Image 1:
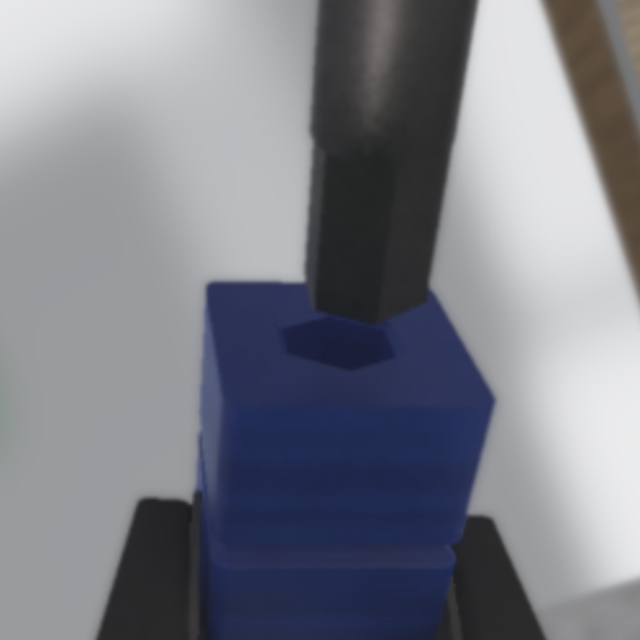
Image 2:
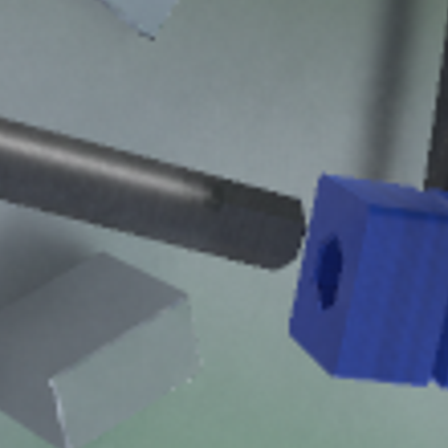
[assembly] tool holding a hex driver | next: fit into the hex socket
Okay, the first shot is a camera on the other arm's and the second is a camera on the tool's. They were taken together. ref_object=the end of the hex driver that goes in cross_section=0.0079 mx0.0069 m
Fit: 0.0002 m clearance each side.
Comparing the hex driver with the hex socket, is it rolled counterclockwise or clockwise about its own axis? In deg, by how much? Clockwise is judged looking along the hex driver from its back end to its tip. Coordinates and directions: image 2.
1.2° counterclockwise
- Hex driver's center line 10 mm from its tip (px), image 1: (381, 133)
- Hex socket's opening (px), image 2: (327, 272)
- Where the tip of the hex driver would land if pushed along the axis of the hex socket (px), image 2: (332, 241)
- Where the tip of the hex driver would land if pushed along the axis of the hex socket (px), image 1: (352, 360)

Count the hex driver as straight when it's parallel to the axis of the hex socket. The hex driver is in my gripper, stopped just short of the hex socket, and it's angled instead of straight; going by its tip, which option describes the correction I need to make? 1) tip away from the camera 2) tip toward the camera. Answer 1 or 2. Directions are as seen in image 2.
2

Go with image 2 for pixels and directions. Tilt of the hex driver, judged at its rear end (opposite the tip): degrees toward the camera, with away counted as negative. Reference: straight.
5.2°

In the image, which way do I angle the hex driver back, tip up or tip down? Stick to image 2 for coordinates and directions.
Tip up

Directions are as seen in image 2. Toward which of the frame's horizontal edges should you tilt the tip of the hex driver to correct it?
Toward the top edge
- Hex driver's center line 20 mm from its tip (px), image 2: (115, 189)
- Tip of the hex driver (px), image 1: (362, 294)
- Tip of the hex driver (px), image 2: (292, 236)
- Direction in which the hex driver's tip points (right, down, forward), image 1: [0.01, 0.70, 0.71]
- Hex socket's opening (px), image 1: (338, 337)
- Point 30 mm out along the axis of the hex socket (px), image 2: (48, 236)
